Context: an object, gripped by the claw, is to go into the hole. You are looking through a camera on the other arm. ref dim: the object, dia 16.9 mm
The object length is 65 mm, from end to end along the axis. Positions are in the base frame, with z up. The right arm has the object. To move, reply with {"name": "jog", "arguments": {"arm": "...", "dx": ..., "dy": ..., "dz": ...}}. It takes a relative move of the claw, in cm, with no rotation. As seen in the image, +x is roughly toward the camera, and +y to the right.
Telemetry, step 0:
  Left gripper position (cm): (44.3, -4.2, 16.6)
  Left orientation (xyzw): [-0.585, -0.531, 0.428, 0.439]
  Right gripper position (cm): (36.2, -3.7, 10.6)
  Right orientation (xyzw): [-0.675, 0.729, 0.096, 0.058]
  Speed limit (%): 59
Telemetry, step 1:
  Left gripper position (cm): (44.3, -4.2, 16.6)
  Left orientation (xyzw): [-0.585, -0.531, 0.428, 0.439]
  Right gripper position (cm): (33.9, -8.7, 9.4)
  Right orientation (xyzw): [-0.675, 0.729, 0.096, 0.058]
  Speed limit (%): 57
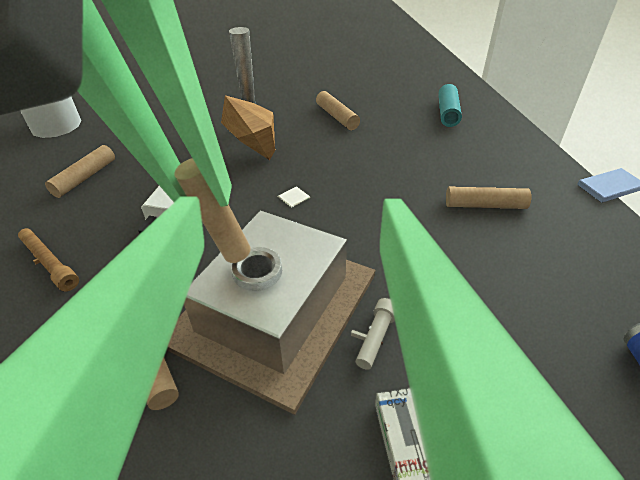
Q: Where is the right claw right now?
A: (33.9, -8.7, 9.4)
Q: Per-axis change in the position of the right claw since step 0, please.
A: (-2.3, -5.0, -1.2)
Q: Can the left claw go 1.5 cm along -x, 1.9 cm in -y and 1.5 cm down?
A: {"name": "jog", "arguments": {"arm": "left", "dx": -1.5, "dy": -1.9, "dz": -1.5}}
